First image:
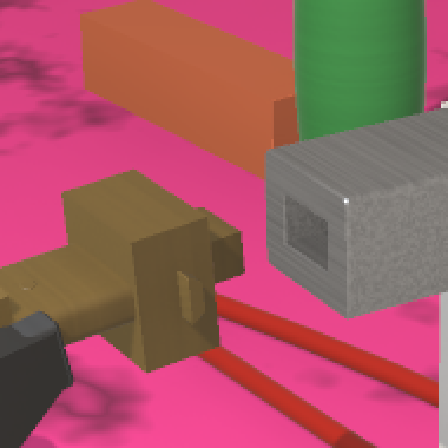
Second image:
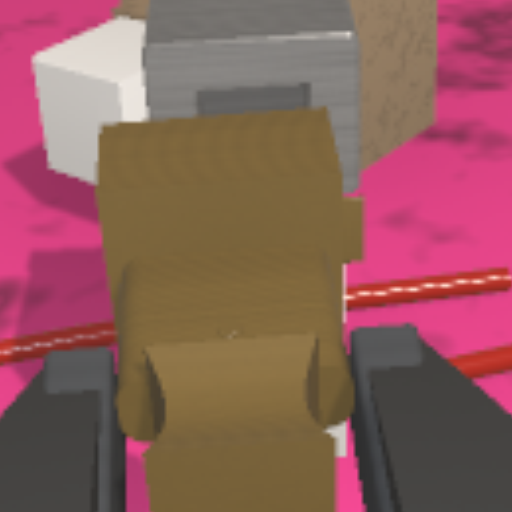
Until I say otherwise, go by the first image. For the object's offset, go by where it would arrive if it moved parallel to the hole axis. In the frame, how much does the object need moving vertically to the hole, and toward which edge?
2.0 mm, toward the bottom edge

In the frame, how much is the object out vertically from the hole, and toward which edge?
2.0 mm, toward the top edge

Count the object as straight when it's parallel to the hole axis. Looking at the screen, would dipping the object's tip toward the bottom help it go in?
Yes

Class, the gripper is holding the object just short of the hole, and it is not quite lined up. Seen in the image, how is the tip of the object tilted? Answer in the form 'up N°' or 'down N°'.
up 4°

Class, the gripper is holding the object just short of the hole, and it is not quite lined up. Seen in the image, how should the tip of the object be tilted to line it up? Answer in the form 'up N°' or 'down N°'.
down 4°

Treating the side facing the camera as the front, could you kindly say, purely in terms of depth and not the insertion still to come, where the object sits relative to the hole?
Behind it

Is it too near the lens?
No

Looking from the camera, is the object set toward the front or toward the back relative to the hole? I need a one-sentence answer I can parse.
It is set toward the back.
